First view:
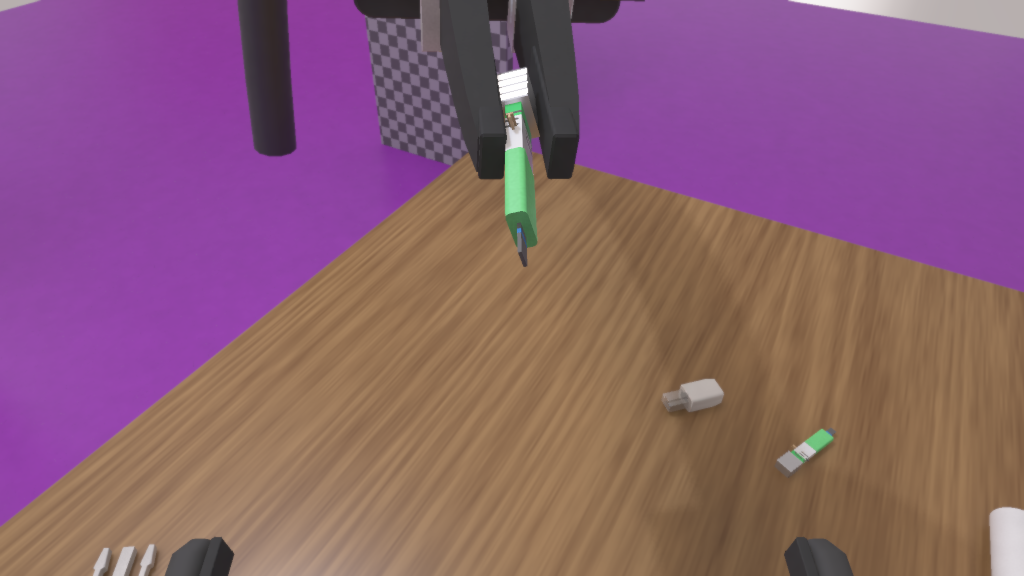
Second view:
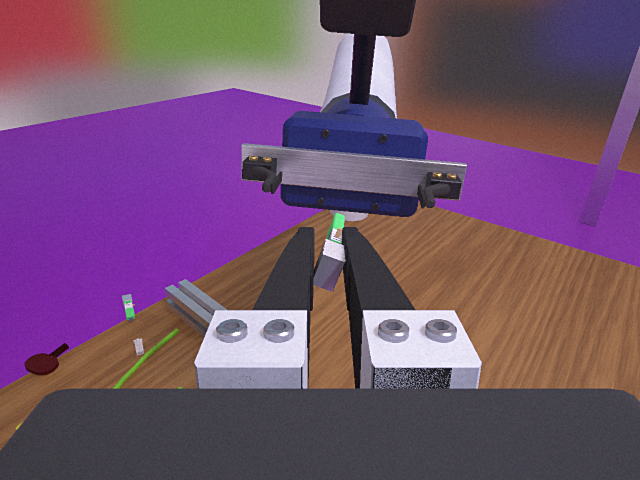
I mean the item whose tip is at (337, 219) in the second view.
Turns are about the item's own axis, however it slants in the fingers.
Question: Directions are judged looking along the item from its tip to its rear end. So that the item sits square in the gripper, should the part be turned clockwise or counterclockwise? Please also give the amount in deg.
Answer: Clockwise, 20 deg
